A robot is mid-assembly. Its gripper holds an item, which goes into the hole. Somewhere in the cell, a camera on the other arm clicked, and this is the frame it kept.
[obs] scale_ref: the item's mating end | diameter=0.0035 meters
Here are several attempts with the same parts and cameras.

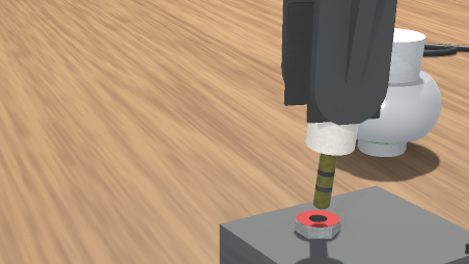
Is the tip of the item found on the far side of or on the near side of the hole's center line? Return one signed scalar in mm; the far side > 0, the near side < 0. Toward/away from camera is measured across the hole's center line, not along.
-1.3

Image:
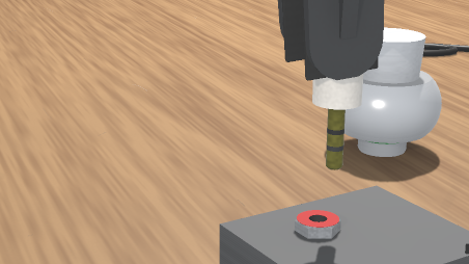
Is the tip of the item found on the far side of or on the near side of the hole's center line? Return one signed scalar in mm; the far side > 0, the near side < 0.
1.3

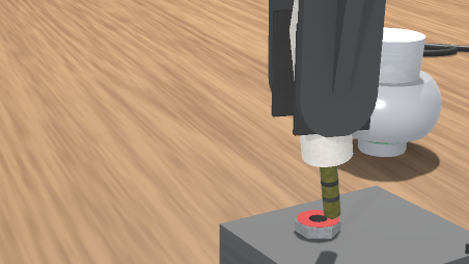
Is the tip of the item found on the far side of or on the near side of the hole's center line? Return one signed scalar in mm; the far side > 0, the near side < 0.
-6.4

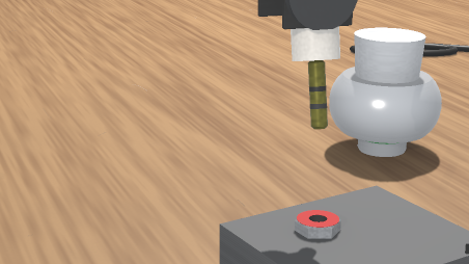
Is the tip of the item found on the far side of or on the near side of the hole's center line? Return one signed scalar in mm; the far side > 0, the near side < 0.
4.9

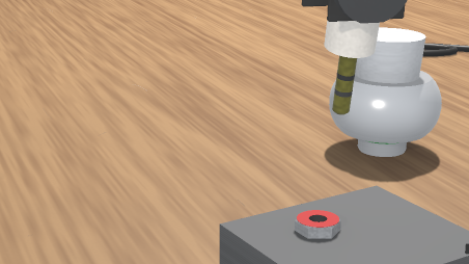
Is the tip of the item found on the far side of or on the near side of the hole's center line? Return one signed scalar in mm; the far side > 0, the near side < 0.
1.6

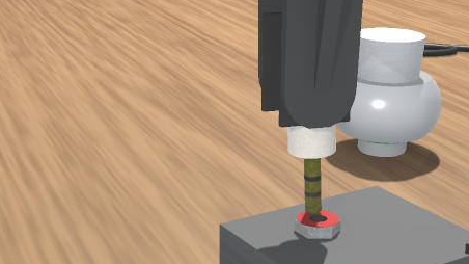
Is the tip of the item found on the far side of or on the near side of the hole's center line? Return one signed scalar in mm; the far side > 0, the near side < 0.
2.8

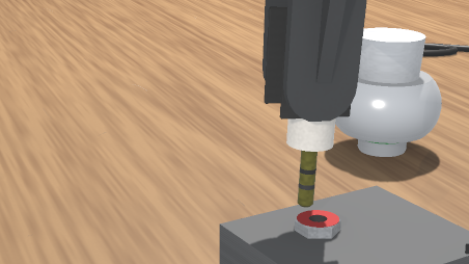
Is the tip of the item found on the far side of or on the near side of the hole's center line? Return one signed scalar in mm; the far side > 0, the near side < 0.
6.6

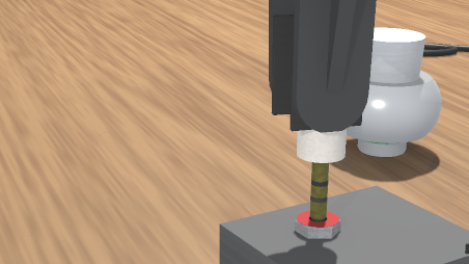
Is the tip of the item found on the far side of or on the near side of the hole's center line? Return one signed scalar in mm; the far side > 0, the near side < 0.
0.0
